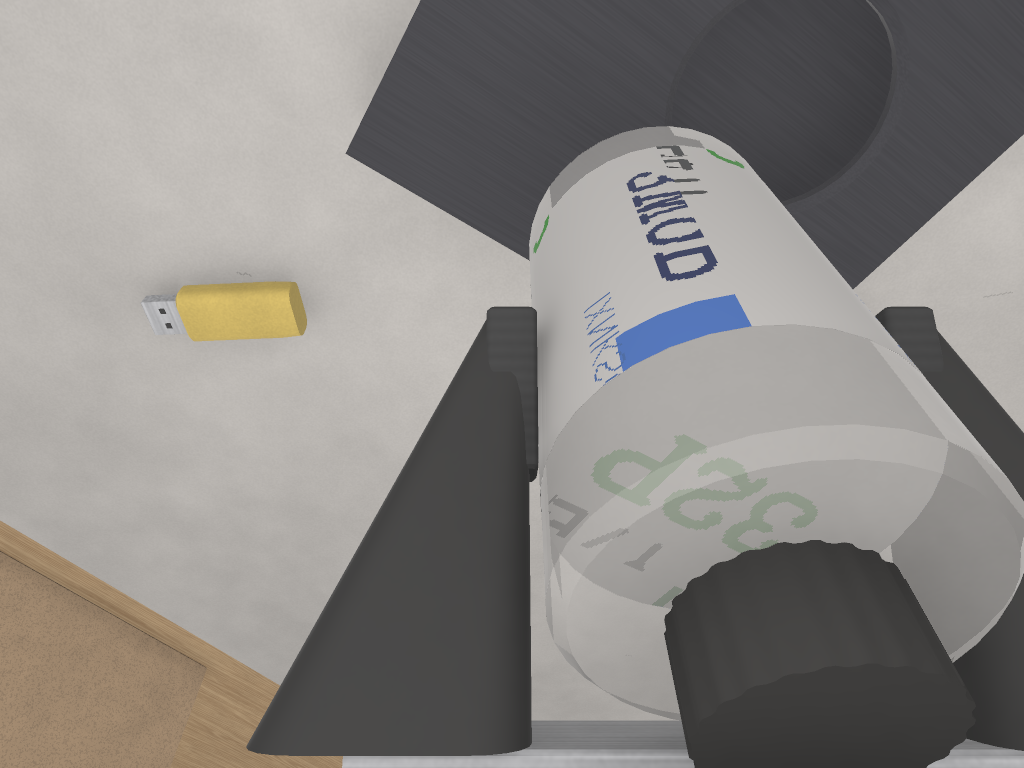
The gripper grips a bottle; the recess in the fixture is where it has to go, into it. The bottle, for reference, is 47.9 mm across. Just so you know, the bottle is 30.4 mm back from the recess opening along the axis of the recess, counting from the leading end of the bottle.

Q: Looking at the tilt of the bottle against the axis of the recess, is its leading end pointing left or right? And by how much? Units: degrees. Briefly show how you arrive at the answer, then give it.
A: Leading end at (646, 243)
50 mm back along its center line: (700, 393)
If it were straight, that would be at (698, 401)
The difference has a component of 0.7 px right
At about 6.88 px/mm, that's 0.7 / 6.88 = 0.1 mm
Its rear end leans asin(0.1 / 50) = 0° that way
=> 0°
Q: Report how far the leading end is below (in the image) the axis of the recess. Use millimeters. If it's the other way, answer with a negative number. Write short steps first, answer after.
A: Leading end at (646, 243), recess at (784, 109)
Gap along the axis ≈ 30.4 mm
Pushed straight in, it lands at (626, 185)
Its miss has a component of 77.6 px down in the image
Scale that way ≈ 4.39 px/mm
Offset = 77.6 / 4.39 = 17.7 mm
=> 17.7
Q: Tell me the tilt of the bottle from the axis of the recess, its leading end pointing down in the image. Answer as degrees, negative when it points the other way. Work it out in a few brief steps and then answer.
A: Leading end at (646, 243)
50 mm back along its center line: (700, 393)
If it were straight, that would be at (698, 401)
The difference has a component of 7.6 px up in the image
At about 5.43 px/mm, that's 7.6 / 5.43 = 1.4 mm
Its rear end leans asin(1.4 / 50) = 2° that way, so its leading end points down in the image
=> 2
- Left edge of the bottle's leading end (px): (538, 243)
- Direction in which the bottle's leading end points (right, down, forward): [0.00, -0.60, 0.80]
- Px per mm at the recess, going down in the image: 4.8
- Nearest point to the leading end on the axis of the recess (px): (835, 158)
